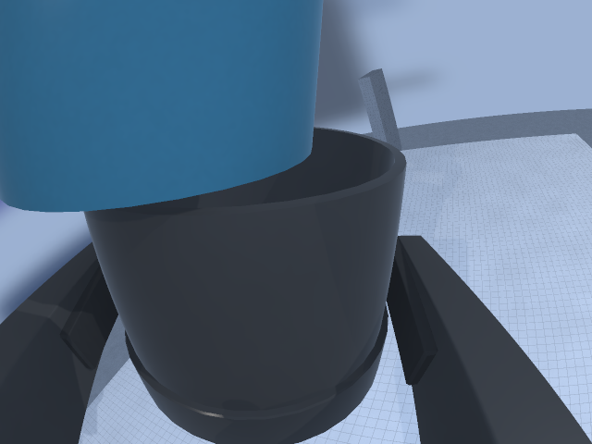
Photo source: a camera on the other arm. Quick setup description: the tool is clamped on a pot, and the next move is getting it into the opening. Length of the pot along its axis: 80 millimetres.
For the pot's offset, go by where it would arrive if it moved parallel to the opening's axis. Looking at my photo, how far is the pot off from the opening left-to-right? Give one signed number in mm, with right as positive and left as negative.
-14 mm
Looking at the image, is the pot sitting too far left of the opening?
Yes
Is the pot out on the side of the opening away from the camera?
No
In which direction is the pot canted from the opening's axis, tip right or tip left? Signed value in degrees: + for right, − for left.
-2.0
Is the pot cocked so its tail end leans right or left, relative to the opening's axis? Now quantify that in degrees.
right, 2.0 degrees
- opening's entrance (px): (240, 148)
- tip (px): (152, 148)
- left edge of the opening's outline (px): (95, 169)
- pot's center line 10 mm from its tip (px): (148, 84)
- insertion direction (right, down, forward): [0.01, 0.90, 0.43]
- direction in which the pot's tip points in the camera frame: [-0.03, 0.90, 0.43]
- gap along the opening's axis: 3 mm
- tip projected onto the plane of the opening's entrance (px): (154, 163)
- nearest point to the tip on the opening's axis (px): (239, 134)
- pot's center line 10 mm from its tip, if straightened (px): (146, 84)
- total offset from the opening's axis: 15 mm
